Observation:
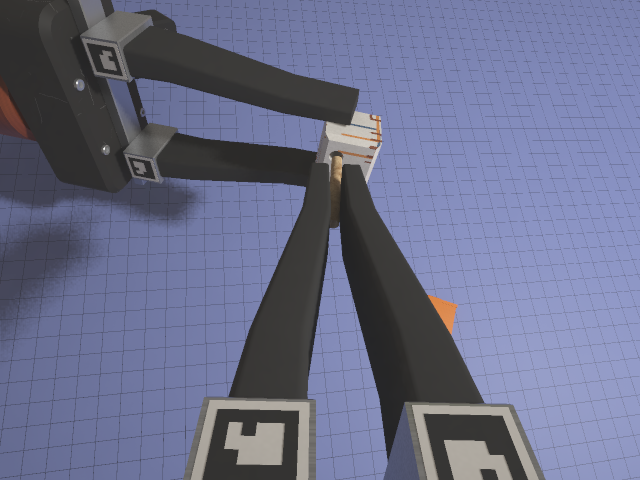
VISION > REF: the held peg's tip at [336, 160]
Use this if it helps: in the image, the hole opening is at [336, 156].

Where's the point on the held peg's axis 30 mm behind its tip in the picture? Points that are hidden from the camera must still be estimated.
[333, 216]
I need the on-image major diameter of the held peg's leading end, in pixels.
11 px
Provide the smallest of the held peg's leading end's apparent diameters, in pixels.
8 px
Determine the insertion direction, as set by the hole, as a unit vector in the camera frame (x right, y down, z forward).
[0.07, -0.76, 0.64]
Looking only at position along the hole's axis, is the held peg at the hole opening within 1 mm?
no
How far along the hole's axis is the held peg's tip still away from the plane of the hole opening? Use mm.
11.1 mm
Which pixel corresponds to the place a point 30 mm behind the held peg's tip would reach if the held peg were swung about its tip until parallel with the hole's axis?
[333, 216]
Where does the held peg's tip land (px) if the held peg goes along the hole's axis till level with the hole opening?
[337, 142]
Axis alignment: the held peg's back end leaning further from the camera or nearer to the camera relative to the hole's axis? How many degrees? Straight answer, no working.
0.0 degrees
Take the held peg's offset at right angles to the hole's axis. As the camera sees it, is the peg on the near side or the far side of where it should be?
the near side
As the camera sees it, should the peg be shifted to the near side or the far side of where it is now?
the far side
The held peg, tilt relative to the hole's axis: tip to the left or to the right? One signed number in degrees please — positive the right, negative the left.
0.0
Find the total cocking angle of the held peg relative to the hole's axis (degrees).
0.0 degrees
